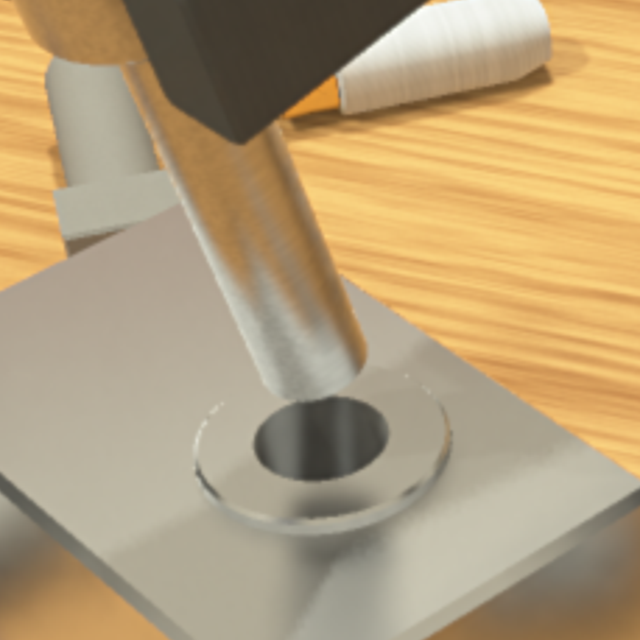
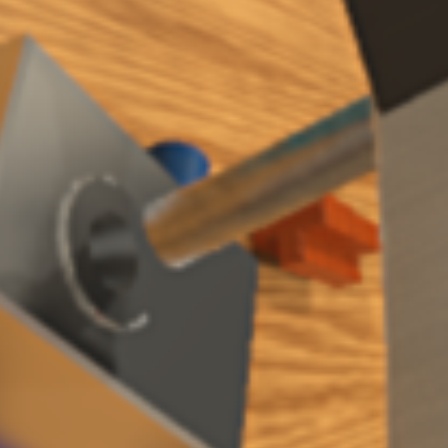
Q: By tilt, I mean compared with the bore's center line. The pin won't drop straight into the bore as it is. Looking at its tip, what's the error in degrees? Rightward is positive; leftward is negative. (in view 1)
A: +11°
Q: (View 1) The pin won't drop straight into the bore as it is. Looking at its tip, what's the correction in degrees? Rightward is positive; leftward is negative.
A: -11°
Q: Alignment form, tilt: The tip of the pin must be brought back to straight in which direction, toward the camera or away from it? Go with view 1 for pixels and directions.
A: The tip must be brought back 7° toward the camera.
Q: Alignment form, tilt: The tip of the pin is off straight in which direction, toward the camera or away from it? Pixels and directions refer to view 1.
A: The tip is off straight by 7° away from the camera.
